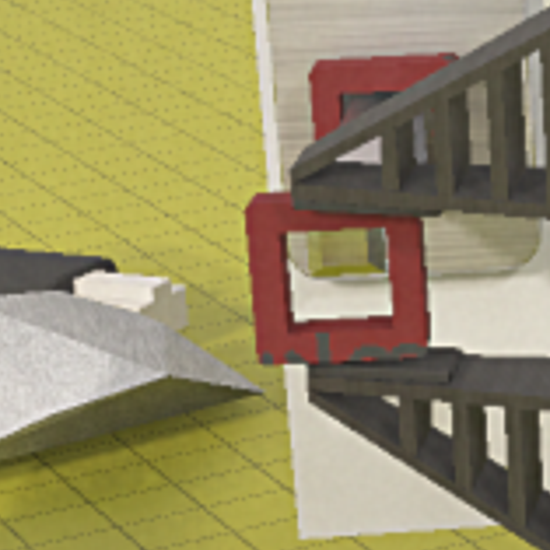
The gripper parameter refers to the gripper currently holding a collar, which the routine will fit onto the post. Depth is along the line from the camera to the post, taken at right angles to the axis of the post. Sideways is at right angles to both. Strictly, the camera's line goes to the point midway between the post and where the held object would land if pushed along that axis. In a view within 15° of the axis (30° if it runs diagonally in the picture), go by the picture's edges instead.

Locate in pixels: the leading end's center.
(342,267)

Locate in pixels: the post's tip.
(343,243)

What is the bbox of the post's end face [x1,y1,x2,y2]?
[318, 219, 368, 266]

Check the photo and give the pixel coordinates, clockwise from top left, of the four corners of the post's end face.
(318,222), (365,219), (368,263), (322,266)

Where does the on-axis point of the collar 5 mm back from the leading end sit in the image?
(336,280)

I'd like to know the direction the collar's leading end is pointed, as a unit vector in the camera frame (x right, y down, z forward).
[-0.10, -0.21, 0.97]

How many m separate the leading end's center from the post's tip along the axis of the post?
0.0070 m

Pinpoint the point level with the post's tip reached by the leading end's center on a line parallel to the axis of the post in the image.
(349,250)

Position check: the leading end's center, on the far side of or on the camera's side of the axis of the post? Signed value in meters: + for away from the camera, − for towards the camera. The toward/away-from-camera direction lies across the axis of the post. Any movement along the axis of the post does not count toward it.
0.0006

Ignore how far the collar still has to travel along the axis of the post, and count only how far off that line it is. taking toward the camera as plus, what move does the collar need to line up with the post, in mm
+0.6 mm

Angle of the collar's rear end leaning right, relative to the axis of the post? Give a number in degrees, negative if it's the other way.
-0.9

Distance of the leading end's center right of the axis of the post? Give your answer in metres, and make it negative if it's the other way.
0.0009

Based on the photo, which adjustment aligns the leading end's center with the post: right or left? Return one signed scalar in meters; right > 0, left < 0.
-0.0009
